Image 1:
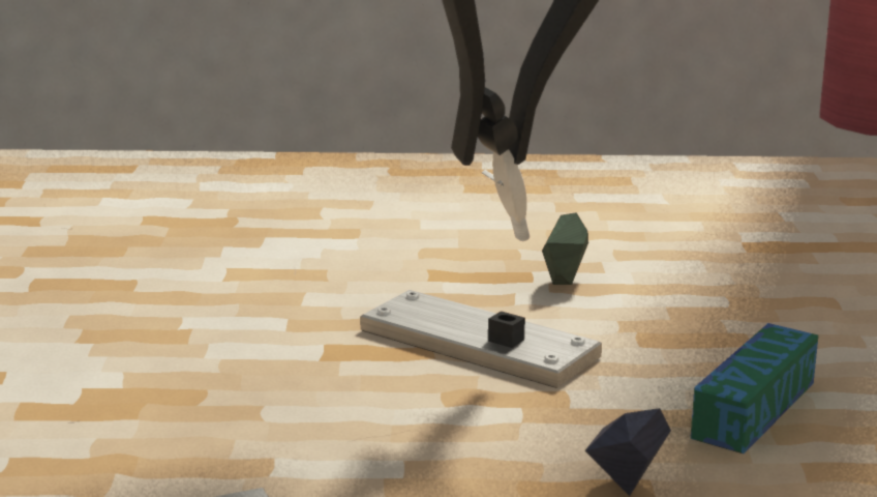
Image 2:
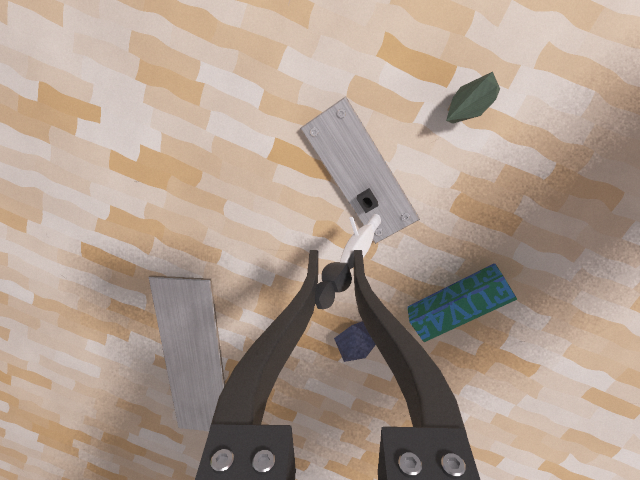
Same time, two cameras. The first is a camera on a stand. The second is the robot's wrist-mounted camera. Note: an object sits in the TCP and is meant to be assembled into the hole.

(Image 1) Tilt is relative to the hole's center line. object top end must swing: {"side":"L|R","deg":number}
{"side":"R","deg":11.6}
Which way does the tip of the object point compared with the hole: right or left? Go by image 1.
Right
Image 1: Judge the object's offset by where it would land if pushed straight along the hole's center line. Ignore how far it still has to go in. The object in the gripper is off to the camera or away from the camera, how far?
Away from the camera, 2.5 mm.
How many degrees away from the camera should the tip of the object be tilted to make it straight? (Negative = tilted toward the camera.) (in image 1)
-23.0°
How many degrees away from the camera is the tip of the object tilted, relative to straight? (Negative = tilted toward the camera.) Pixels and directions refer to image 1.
23.0°
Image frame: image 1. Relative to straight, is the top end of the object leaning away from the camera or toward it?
It leans 23.0 degrees toward the camera.
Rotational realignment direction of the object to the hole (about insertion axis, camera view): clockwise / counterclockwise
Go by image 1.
counterclockwise
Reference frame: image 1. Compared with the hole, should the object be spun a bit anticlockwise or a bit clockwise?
anticlockwise
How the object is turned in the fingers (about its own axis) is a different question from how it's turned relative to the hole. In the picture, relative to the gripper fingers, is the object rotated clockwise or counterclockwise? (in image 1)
It's rotated counterclockwise.
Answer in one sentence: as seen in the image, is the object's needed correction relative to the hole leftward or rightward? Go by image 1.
Its needed correction is leftward.
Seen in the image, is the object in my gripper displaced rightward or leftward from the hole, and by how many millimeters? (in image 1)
Rightward, 4.0 mm
